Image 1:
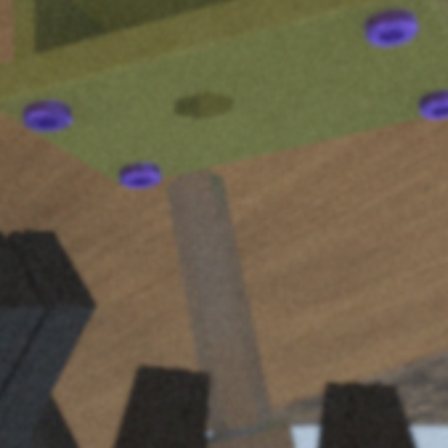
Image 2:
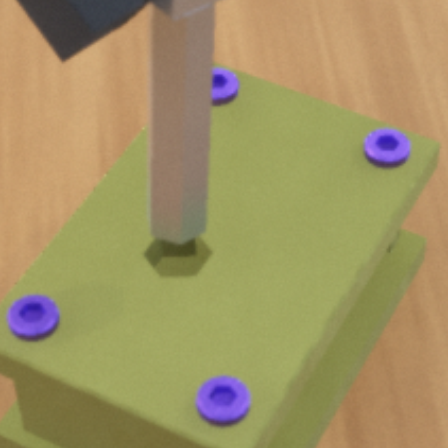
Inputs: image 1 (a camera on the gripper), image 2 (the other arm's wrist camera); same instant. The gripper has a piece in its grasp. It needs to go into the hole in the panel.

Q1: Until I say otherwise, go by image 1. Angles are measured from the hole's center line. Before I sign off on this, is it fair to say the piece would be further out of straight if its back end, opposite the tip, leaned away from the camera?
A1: No
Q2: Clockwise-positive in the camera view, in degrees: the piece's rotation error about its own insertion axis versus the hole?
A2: 22.6°
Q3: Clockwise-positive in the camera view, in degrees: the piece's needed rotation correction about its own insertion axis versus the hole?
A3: -22.6°
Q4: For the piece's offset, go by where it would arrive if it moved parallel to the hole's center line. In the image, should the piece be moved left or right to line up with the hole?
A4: Right
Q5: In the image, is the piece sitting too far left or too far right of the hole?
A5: Left
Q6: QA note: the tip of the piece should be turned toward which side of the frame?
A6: Right
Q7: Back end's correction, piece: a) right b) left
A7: b
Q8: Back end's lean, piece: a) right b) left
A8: a
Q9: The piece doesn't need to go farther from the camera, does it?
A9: No, it doesn't.
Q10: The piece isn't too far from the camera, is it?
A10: Yes, it is.
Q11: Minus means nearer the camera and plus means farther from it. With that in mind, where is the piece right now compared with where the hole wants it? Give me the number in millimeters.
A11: +2.8 mm
